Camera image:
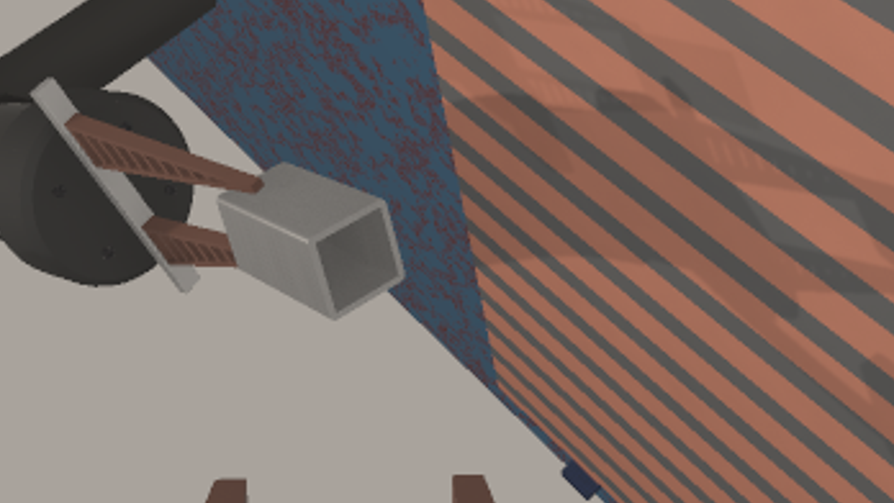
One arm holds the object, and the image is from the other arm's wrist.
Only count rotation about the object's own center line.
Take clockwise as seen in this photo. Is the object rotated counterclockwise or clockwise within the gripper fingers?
Clockwise
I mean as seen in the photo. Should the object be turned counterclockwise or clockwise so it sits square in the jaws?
Counterclockwise
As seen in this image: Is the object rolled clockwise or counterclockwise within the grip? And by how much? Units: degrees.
16 deg clockwise
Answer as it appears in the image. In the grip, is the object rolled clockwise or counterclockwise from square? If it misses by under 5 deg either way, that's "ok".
Clockwise
